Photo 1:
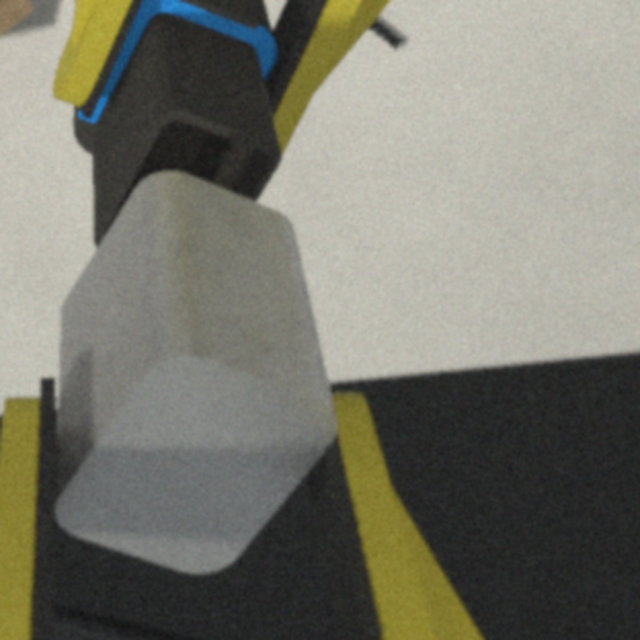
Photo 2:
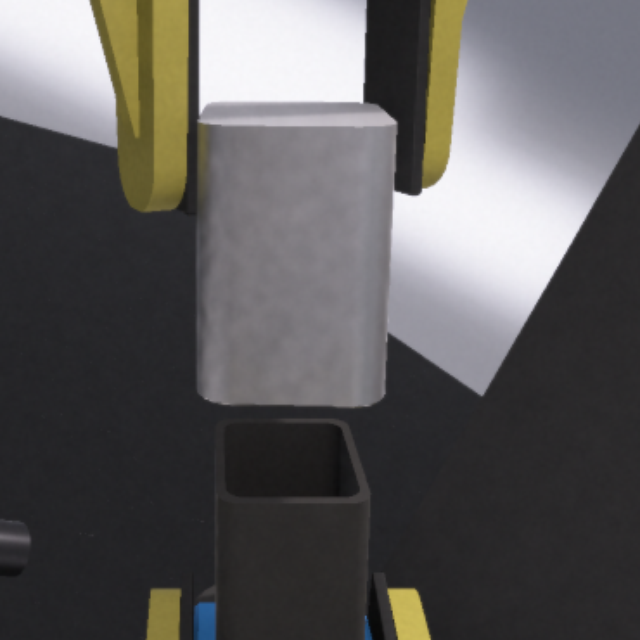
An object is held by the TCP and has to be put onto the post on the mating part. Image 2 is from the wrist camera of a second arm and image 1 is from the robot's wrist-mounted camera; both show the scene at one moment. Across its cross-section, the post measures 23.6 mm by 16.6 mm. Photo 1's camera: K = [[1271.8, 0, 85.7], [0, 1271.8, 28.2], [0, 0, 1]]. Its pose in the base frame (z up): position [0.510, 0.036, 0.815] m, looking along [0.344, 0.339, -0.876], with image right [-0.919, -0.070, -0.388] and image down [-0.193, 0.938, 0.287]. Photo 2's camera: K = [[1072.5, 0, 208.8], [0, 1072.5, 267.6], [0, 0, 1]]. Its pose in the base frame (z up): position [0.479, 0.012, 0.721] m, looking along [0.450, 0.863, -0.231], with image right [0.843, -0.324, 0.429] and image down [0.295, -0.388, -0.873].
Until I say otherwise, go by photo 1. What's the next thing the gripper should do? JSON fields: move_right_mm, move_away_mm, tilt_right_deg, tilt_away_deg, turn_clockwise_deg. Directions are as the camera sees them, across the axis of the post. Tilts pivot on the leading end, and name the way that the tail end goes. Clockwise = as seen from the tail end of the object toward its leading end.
{"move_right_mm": 2.2, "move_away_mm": -3.3, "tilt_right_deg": 0, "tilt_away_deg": 0, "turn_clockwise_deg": -3}
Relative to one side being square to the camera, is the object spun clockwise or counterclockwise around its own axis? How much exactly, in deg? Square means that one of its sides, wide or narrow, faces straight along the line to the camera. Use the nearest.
clockwise, 32°
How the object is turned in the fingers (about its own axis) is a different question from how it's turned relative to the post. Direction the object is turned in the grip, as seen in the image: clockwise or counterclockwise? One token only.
clockwise
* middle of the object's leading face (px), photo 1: (175, 274)
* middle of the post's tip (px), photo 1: (185, 199)
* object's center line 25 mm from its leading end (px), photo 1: (189, 436)
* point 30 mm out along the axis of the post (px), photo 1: (206, 375)
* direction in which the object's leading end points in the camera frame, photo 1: [0.00, -0.49, 0.87]
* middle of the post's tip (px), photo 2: (287, 457)
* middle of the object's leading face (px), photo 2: (288, 365)
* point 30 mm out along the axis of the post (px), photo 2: (292, 202)
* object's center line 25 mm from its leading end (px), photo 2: (293, 152)
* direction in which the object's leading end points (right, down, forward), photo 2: [0.00, 0.97, 0.24]
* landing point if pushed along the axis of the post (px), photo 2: (286, 443)
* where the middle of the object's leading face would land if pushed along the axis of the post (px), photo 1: (170, 222)
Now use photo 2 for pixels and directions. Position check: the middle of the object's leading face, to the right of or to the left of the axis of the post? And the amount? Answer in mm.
left, 0.1 mm
